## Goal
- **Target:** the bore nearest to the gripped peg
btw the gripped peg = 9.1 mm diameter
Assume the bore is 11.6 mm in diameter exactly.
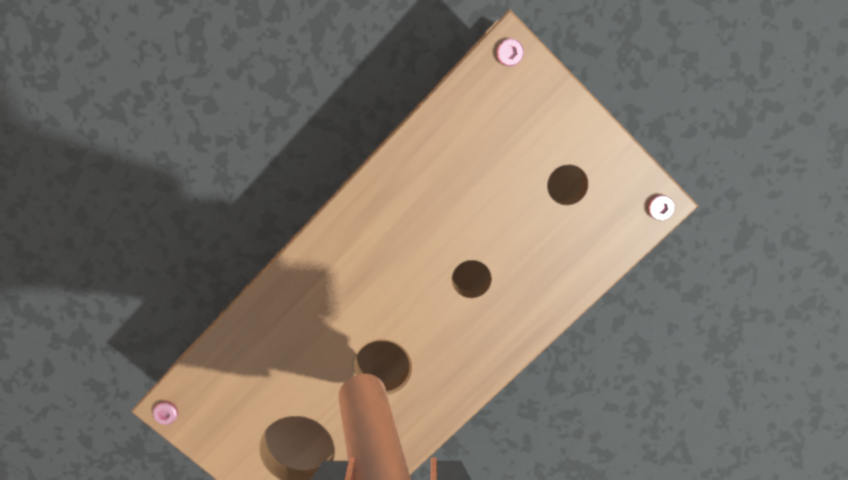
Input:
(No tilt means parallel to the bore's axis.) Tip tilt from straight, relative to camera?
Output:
3° toward the camera.

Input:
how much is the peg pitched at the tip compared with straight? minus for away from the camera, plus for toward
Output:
+3°

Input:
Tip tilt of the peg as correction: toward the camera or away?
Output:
As correction, the tip should be tilted 3° away from the camera.

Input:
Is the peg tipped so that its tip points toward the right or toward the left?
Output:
Its tip points toward the left.

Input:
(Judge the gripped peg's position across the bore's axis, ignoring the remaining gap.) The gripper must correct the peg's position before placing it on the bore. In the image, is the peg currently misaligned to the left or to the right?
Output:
To the left

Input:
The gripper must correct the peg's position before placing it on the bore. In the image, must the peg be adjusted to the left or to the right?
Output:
To the right

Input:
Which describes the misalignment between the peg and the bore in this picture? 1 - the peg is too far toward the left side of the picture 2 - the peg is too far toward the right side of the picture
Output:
1

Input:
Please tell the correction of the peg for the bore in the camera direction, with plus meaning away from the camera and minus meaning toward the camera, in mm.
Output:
-1 mm

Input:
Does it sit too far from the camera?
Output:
Yes.
